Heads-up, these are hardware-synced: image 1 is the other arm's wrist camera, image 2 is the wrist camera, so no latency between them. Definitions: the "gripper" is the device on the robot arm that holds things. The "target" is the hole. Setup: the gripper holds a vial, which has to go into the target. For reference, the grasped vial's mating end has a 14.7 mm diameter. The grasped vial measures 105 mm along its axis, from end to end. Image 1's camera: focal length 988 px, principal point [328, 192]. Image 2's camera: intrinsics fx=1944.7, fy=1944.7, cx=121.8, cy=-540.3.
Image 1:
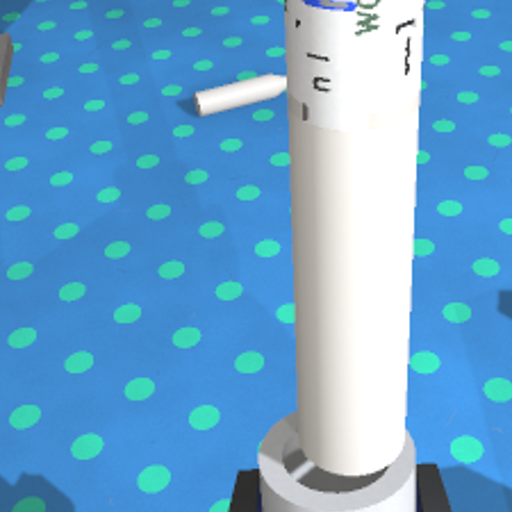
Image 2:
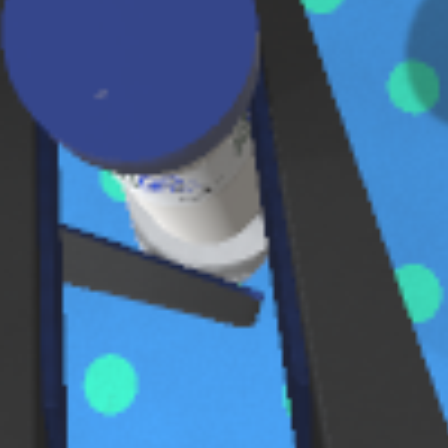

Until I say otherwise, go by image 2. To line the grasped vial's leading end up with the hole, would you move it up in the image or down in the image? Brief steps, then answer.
Tip at [203, 178], hole at [213, 164]
Gap along the axis ≈ 2.7 mm
Pushed straight in, it lands at [203, 180]
Its miss has a component of 16.0 px down in the image
Scale that way ≈ 8.94 px/mm
Offset = 16.0 / 8.94 = 1.8 mm
Final answer: up
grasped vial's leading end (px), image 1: [351, 440]
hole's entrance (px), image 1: [337, 453]
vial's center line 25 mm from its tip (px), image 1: [352, 295]
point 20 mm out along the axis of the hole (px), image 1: [333, 336]
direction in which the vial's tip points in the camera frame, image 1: [0.01, 0.86, 0.51]
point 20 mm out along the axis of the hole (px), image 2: [216, 144]
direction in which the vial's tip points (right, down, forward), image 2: [0.09, 0.43, 0.90]
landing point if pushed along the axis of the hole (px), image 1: [351, 455]
